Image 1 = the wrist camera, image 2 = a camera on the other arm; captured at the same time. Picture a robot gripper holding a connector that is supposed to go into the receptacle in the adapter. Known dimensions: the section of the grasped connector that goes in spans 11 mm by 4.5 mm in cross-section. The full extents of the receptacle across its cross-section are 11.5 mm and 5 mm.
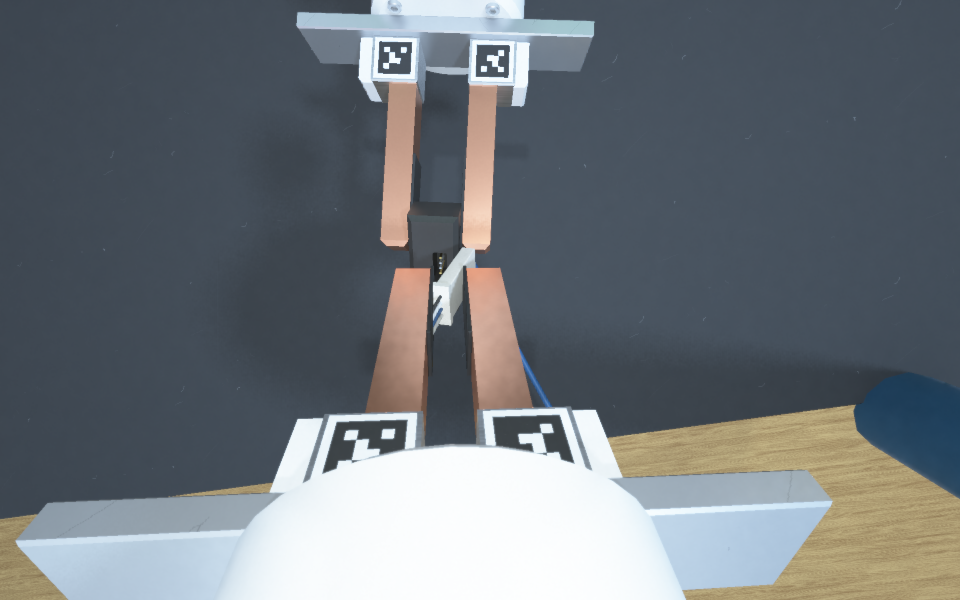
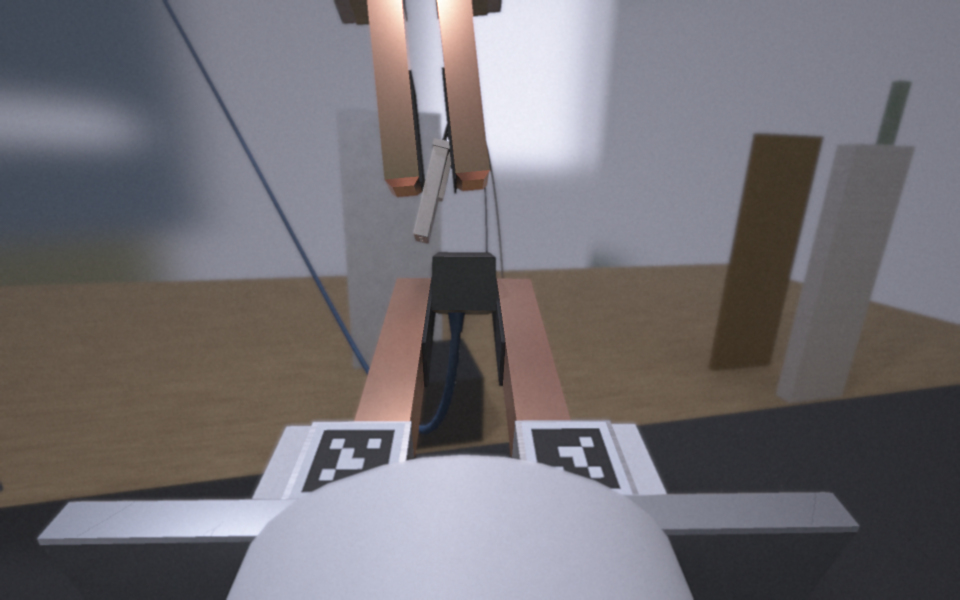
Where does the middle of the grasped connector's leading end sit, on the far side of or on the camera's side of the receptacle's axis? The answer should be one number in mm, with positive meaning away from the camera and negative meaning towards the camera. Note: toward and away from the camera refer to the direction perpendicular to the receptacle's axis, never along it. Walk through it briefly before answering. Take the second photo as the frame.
The second photo: tip at (421, 239), receptacle at (456, 261)
The first photo: tip at (469, 262), receptacle at (439, 267)
Let g be the gap along the axis, d the offset away from the second photo's camera, and s the offset to the right in the second photo
s ≈ -10.9 mm
In the second photo it looks 6.4 mm out along the axis: 0.99 g - 0.16 d - 0.01 s = 6.4
In the first photo it looks -4.1 mm out along the axis: 0.47 g + 0.84 d + 0.27 s = -4.1
Solving: g = 5.6 mm, d = -4.5 mm
Final answer: -4.5
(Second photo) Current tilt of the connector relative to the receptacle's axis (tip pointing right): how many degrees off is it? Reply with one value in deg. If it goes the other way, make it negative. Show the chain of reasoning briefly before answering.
Tip at (421, 239)
20 mm back along its center line: (435, 175)
If it were straight, that would be at (421, 174)
The difference has a component of 14.0 px right
At about 3.33 px/mm, that's 14.0 / 3.33 = 4.2 mm
Its back end leans asin(4.2 / 20) = 12° that way, so its tip points left
Final answer: -12
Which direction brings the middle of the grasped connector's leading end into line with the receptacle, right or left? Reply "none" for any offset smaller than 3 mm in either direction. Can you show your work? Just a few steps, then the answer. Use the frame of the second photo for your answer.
Tip at (421, 239), receptacle at (456, 261)
Gap along the axis ≈ 5.7 mm
Pushed straight in, it lands at (420, 258)
Its miss has a component of 35.8 px left
Scale that way ≈ 3.29 px/mm
Offset = 35.8 / 3.29 = 10.9 mm
Final answer: right
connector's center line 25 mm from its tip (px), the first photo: (445, 299)
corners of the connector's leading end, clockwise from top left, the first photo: (461, 247), (475, 248), (476, 277), (463, 276)
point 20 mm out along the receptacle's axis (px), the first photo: (432, 296)
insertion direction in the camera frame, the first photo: [0.04, -0.52, 0.86]
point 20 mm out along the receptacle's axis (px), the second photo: (457, 198)
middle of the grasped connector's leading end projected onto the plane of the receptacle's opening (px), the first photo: (470, 255)
